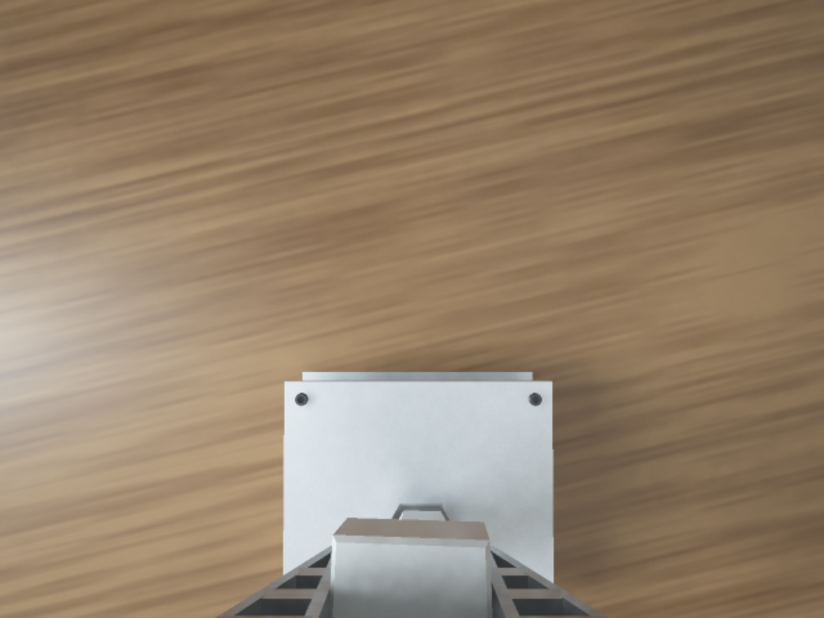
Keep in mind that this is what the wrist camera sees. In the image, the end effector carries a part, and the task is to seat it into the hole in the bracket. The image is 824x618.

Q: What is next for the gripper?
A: Swing the part's tail end 4.0° to the right and 12.2° further from the camera, pivoting on its leading end. Shift the part 2.8 mm further from the camera. Then slide it straight in.
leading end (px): [422, 546]
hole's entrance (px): [421, 541]
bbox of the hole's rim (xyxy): [384, 506, 458, 576]
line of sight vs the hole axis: 28.7°
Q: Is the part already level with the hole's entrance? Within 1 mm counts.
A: no
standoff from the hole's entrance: 7.7 mm
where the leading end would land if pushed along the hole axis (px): [421, 532]
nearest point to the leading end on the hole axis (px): [422, 555]
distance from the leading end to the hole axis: 2.8 mm
